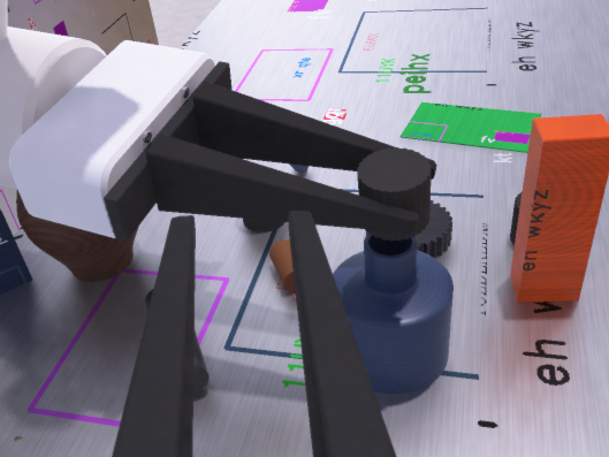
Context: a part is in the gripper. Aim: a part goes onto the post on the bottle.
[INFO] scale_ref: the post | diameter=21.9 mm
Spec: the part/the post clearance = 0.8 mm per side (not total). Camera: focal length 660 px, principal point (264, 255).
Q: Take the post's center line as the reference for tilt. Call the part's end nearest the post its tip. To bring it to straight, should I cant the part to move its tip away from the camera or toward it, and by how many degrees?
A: Tip toward the camera, 5.2°
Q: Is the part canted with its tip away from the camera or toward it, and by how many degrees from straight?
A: Tip away from the camera, 5.2°
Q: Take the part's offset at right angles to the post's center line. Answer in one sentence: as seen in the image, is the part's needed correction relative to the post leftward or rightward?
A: Its needed correction is leftward.
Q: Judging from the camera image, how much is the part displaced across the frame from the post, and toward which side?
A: 1.9 mm toward the right
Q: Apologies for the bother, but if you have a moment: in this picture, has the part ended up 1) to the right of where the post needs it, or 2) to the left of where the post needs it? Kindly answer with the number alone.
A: 1
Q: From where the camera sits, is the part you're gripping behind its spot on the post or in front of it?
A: Behind
